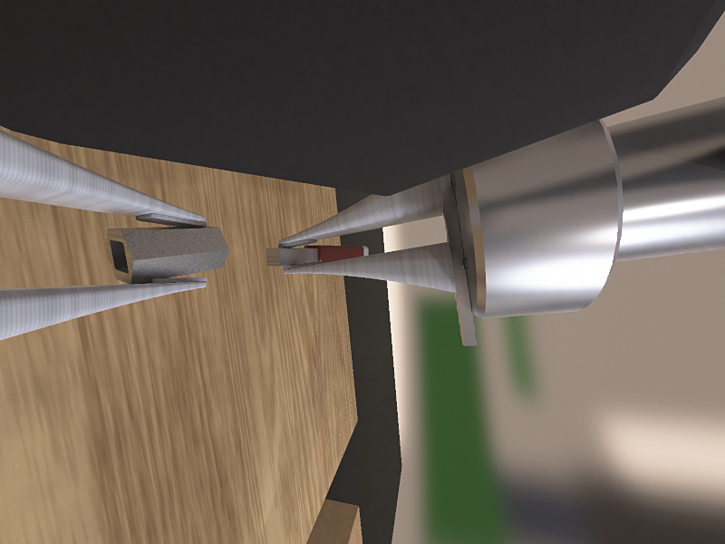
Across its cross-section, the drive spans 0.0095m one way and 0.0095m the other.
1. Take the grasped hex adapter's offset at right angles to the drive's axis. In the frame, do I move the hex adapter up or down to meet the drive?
down
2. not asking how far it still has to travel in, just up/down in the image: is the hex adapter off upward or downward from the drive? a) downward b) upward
b
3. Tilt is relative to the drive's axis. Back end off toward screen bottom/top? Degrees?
Toward screen bottom, 6°
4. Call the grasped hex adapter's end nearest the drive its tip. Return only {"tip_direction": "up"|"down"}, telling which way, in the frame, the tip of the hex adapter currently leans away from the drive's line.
{"tip_direction": "up"}
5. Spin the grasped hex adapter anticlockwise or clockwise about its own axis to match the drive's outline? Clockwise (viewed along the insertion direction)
anticlockwise
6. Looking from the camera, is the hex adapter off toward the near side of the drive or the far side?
Far side
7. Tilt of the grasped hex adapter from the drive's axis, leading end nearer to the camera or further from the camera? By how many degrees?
3 degrees nearer
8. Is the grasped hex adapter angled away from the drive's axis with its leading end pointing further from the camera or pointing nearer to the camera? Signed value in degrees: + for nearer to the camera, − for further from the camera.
3
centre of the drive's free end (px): (272, 257)
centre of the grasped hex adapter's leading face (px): (214, 246)
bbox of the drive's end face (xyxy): [265, 247, 280, 266]
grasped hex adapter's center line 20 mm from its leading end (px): (160, 252)
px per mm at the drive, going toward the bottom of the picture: 1.9
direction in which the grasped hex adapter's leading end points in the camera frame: [0.46, -0.19, 0.87]
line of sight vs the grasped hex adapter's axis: 59 degrees
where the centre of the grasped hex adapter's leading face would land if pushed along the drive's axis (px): (264, 247)
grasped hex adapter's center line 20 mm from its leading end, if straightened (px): (161, 246)
